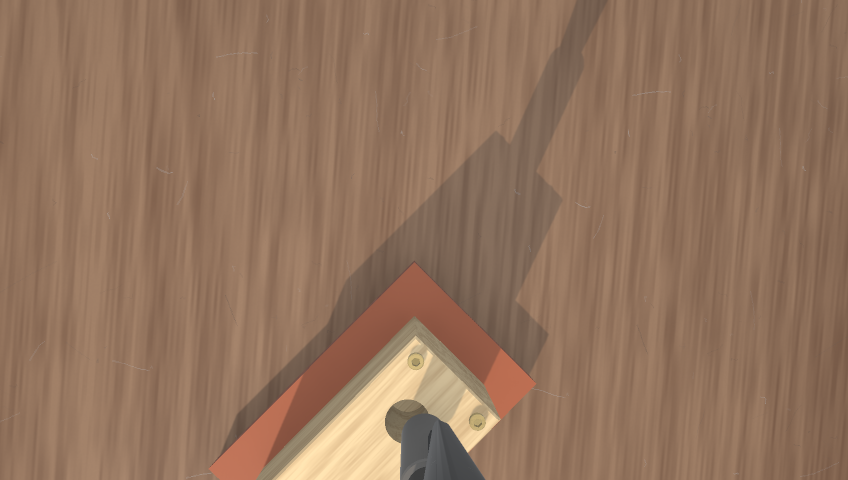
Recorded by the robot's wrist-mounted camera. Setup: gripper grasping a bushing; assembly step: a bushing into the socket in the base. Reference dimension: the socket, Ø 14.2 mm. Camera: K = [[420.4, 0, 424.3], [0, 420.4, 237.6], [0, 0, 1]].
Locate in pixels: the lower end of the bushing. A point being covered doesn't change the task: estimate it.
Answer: x=424, y=435

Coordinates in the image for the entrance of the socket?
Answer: x=407, y=421

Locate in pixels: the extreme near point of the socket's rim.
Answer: x=406, y=399

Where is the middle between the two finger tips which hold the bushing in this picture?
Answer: x=424, y=463

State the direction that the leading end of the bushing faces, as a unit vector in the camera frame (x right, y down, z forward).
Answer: [-0.04, -0.02, 1.00]

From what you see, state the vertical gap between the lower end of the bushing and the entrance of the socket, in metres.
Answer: 0.0043 m

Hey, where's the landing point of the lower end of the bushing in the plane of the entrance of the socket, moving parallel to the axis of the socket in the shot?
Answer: x=423, y=429

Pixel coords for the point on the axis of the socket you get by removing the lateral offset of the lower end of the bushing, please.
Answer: x=407, y=428

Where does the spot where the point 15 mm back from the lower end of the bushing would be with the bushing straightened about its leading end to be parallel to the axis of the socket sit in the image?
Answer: x=426, y=463

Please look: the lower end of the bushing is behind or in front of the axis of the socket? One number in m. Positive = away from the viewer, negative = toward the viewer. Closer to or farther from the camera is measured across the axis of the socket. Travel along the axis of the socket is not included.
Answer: 0.0026

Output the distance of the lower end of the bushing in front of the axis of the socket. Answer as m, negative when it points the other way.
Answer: -0.0026

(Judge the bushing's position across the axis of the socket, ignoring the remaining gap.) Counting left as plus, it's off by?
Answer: -5.0 mm

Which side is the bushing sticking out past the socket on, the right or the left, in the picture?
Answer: right

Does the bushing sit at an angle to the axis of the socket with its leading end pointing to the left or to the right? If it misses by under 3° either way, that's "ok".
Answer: ok

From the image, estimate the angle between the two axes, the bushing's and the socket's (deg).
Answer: 0°
